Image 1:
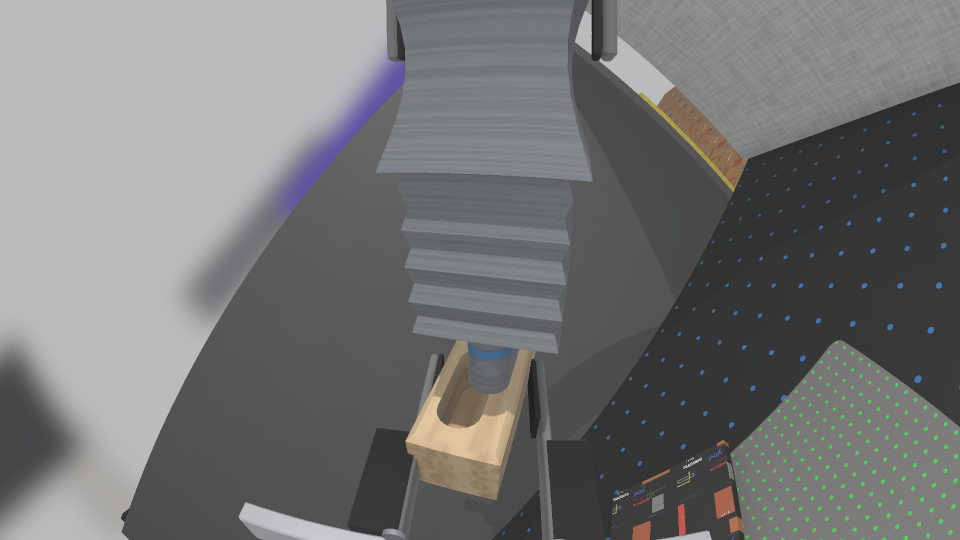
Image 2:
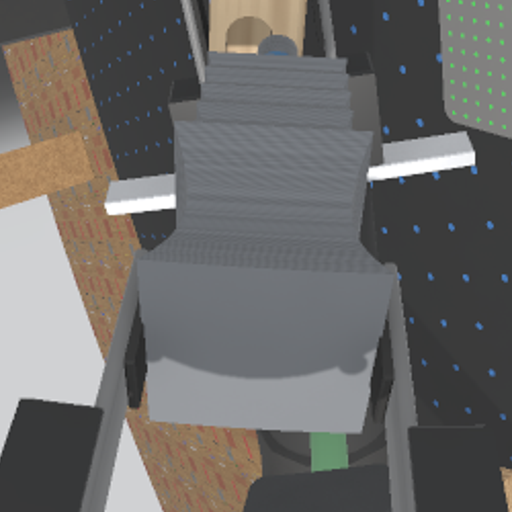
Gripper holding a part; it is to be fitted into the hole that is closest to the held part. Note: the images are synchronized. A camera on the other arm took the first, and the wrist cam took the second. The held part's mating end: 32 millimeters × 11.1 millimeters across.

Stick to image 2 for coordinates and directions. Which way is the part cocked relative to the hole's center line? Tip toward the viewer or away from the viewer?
away

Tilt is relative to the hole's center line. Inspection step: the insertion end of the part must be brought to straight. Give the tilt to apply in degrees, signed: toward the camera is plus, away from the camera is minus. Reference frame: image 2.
3°

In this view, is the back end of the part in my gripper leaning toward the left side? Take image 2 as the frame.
Yes

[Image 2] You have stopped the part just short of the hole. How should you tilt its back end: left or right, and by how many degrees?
Right, 3°

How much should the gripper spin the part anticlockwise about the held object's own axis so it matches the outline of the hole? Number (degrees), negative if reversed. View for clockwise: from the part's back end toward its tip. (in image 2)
-1

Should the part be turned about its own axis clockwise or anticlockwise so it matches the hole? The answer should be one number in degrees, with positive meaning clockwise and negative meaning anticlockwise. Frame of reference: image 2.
+1

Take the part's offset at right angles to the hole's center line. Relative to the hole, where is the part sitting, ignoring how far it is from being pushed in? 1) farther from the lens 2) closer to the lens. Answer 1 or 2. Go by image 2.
2
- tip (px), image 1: (498, 358)
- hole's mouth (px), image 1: (470, 385)
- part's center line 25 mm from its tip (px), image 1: (499, 281)
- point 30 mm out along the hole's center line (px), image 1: (470, 306)
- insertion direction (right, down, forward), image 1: [-0.02, 0.87, 0.50]
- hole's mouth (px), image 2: (247, 69)
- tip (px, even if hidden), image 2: (276, 84)
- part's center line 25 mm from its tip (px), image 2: (273, 131)
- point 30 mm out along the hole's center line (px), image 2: (246, 127)
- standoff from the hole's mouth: 12 mm
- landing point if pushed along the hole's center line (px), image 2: (275, 63)
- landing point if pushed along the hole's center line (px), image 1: (496, 385)
